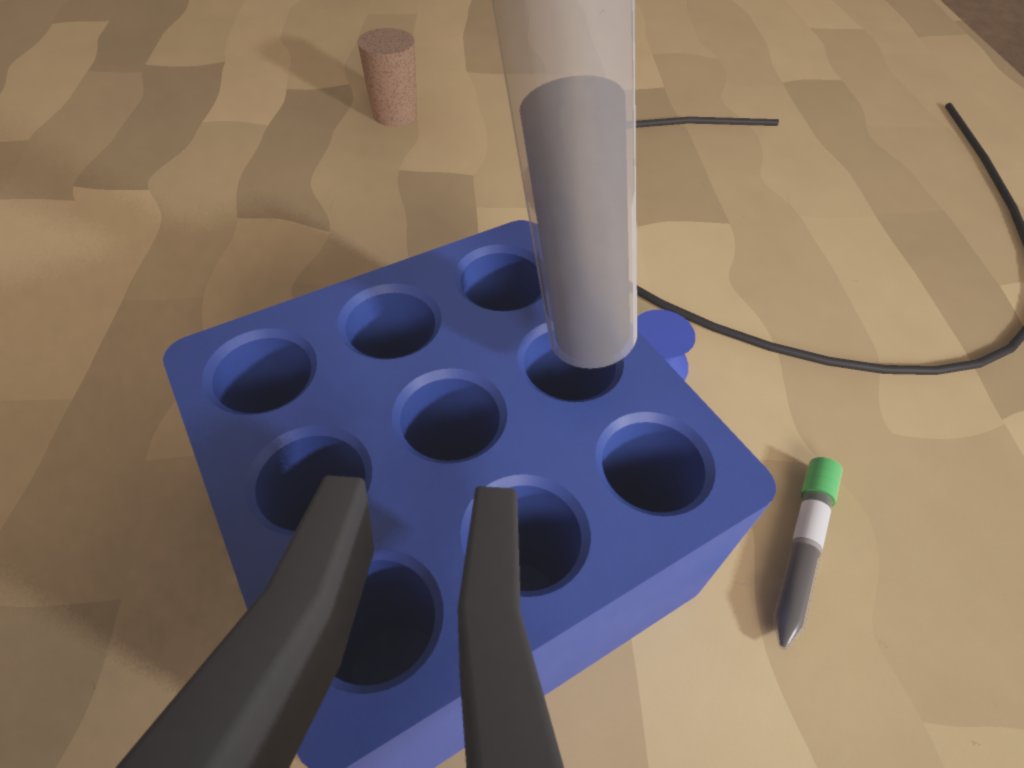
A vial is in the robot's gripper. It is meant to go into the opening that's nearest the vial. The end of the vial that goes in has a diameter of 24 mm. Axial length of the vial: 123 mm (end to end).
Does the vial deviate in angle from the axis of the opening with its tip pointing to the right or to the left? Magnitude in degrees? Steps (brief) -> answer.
Tip at (592, 336)
50 mm back along its center line: (578, 181)
If it were straight, that would be at (624, 180)
The difference has a component of 45.1 px to the left
At about 4.7 px/mm, that's 45.1 / 4.7 = 9.6 mm
Its top leans asin(9.6 / 50) = 11° that way, so its tip points to the right
Answer: 11° right

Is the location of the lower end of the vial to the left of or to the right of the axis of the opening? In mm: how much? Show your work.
Tip at (592, 336), opening at (570, 358)
Gap along the axis ≈ 11.4 mm
Pushed straight in, it lands at (587, 362)
Its miss has a component of 17.4 px to the right
Scale that way ≈ 3.46 px/mm
Offset = 17.4 / 3.46 = 5.0 mm
Answer: 5.0 mm right
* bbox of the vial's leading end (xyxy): [554, 308, 632, 367]
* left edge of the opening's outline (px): (525, 350)
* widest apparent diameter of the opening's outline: 93 px
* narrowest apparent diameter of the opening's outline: 71 px
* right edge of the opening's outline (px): (616, 367)
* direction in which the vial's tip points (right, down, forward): [0.16, 0.61, 0.78]
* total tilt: 11°
